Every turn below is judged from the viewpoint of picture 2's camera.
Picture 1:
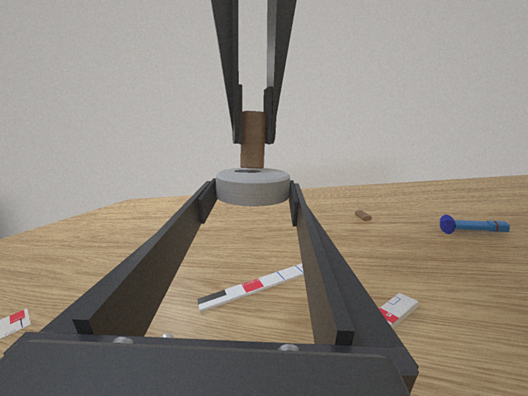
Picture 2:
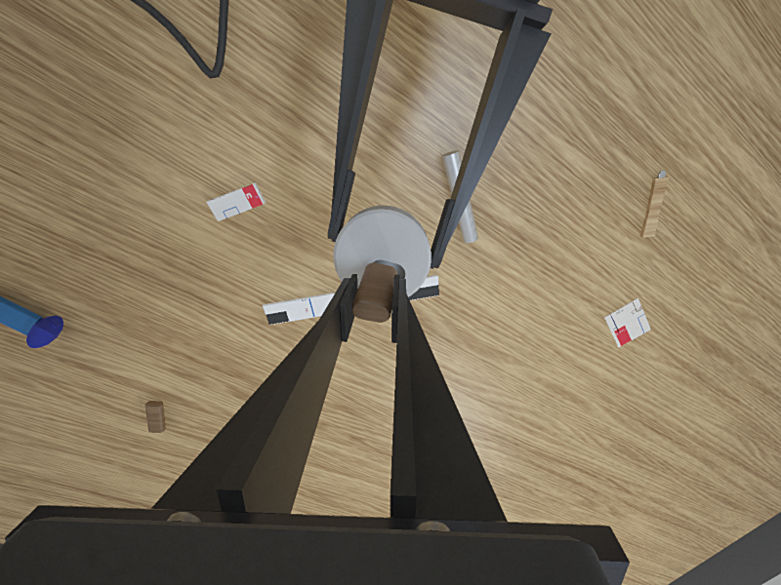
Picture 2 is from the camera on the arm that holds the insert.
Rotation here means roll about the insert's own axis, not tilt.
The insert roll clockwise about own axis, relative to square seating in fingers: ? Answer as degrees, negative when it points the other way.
+9.4
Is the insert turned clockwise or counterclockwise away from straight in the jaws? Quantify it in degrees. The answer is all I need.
Clockwise, 9.4°
